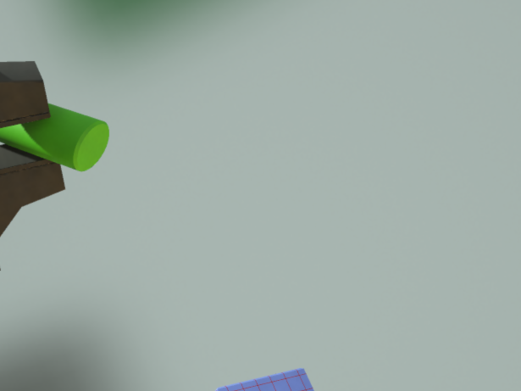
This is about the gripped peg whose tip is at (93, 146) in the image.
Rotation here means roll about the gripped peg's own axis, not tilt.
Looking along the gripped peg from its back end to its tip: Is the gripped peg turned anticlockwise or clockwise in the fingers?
Clockwise
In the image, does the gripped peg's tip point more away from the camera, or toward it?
Toward
